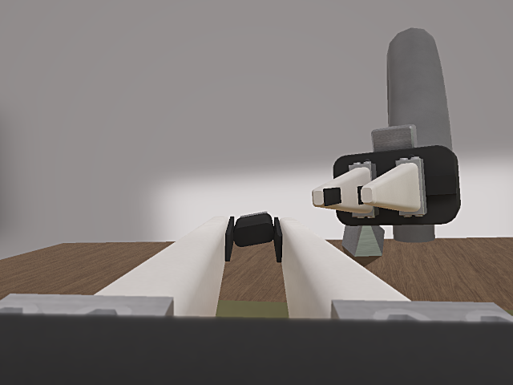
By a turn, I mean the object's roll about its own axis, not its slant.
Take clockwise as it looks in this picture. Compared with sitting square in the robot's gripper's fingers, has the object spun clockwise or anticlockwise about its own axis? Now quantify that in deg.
11° anticlockwise

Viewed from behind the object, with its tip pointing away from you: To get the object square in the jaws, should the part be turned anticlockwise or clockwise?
clockwise
